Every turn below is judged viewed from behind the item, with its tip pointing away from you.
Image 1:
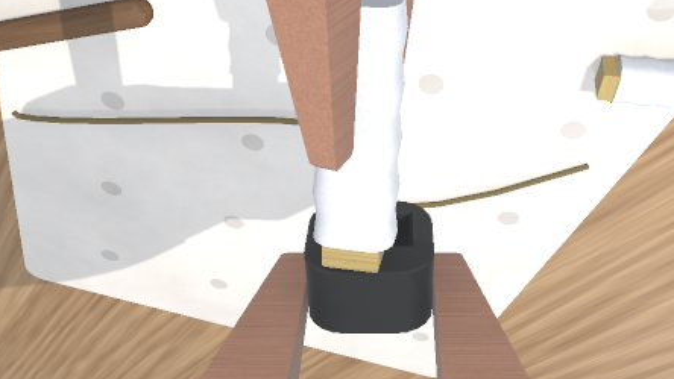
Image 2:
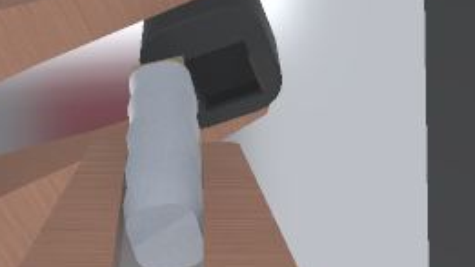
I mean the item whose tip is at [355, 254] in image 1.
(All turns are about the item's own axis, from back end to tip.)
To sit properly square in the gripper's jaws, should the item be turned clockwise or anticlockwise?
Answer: clockwise
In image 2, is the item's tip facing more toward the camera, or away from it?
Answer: away
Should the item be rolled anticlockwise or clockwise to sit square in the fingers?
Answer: clockwise
